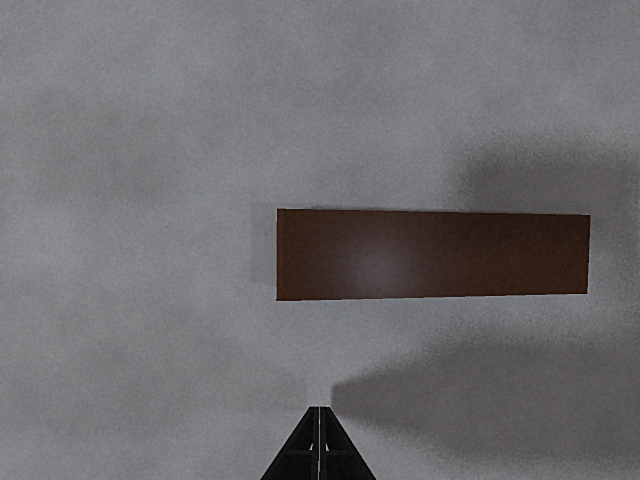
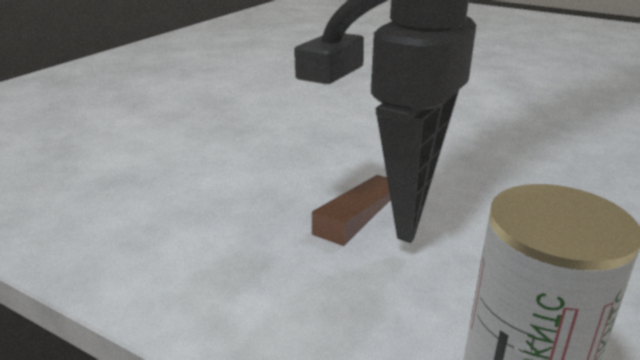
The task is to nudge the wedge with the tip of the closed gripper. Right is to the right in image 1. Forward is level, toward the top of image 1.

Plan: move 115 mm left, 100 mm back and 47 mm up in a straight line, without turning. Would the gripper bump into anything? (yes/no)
yes
